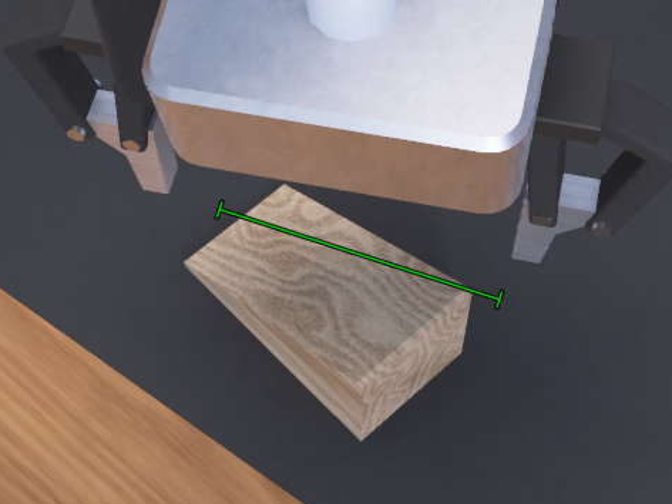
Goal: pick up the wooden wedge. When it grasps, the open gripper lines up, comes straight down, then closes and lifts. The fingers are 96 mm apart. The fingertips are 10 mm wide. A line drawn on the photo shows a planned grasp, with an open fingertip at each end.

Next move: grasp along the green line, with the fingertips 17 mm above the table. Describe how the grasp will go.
It slips out of the fingers as they lift.
